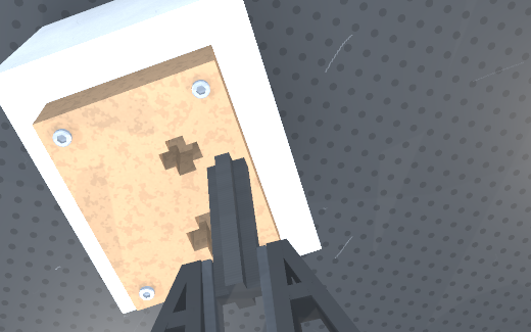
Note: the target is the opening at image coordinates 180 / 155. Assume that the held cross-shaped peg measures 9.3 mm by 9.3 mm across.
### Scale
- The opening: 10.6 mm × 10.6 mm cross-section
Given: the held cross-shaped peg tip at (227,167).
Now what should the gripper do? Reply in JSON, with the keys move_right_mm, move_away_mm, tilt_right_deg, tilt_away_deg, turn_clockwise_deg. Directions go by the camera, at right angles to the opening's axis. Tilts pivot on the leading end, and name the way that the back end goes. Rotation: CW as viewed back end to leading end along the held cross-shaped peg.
{"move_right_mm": -11.4, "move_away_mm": 2.4, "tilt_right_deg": 0, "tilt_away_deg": -19, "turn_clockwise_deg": 0}
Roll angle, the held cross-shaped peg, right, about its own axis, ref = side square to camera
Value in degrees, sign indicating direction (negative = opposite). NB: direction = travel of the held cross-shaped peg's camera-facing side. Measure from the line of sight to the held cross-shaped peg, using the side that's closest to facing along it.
-13
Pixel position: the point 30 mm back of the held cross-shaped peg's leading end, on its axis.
(238,273)
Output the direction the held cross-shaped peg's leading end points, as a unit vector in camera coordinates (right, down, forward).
[-0.10, -0.73, 0.68]
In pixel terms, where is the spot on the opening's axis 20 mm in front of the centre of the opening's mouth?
(180,192)
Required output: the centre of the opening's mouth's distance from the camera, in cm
14.1 cm
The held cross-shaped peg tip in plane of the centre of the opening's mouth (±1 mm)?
No
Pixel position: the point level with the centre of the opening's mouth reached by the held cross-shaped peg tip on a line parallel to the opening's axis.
(223,144)
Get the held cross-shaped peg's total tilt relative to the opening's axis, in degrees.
19 deg
